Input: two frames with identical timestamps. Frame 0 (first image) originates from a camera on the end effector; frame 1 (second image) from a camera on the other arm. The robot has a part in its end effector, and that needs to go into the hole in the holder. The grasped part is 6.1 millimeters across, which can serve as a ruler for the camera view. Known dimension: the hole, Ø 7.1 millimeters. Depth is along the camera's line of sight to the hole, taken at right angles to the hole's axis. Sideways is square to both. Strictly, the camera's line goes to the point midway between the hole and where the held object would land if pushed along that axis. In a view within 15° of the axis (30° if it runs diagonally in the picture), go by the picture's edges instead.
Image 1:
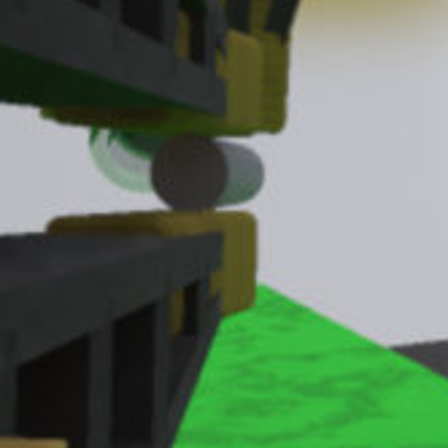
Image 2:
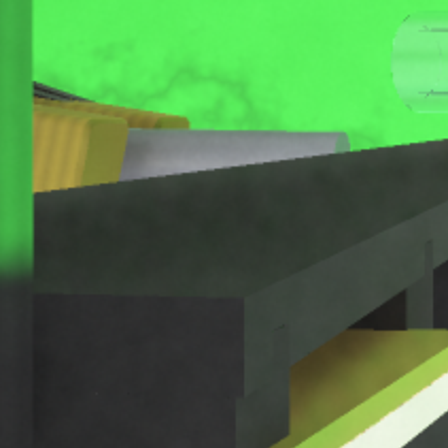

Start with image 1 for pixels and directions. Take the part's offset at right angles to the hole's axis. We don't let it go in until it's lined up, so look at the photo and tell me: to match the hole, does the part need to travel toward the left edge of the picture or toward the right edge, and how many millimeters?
Toward the left edge, 9.9 mm

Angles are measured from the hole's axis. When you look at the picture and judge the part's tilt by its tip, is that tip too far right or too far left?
The tip is too far right.

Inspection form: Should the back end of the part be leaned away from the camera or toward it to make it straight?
The back end should be leaned 19.0° away from the camera.
